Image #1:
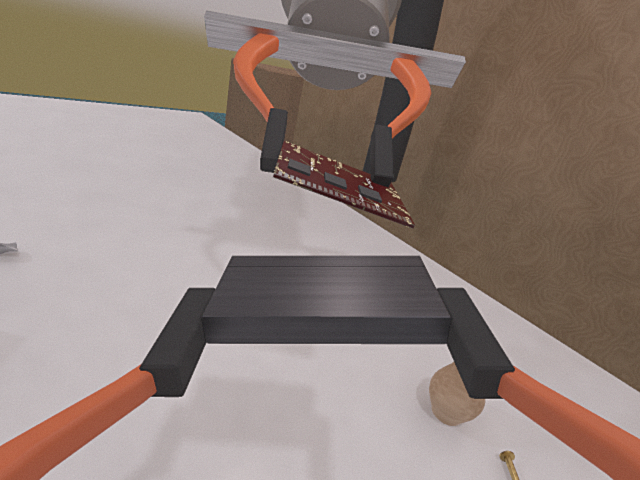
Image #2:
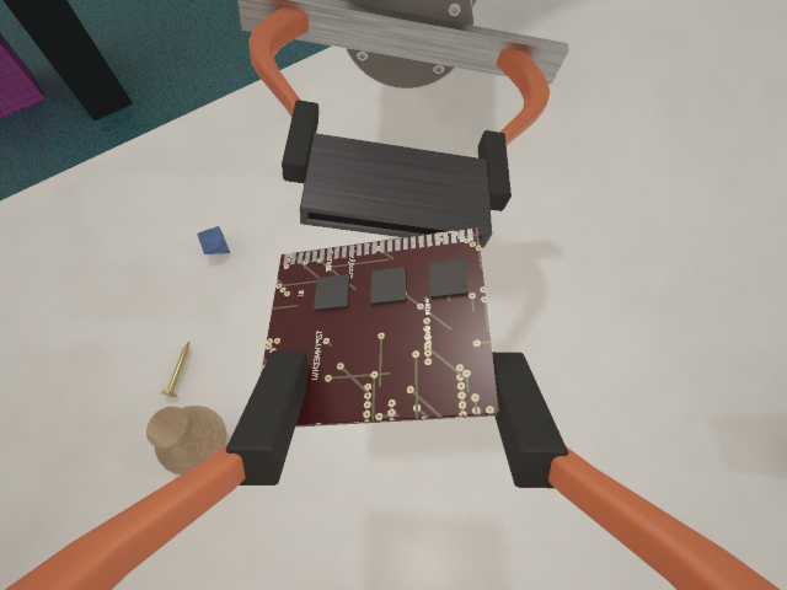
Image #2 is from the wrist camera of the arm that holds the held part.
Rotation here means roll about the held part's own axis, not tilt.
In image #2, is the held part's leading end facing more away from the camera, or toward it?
Away
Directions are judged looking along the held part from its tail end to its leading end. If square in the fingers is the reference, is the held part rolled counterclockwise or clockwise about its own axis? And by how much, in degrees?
Counterclockwise, 13 deg
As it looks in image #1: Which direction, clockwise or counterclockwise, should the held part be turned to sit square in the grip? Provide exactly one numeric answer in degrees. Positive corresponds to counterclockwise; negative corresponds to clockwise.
13
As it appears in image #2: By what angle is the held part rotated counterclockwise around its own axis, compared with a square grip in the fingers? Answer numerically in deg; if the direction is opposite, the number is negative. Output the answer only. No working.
13
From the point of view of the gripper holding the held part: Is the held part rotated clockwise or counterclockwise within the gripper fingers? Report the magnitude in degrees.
Counterclockwise, 13 deg
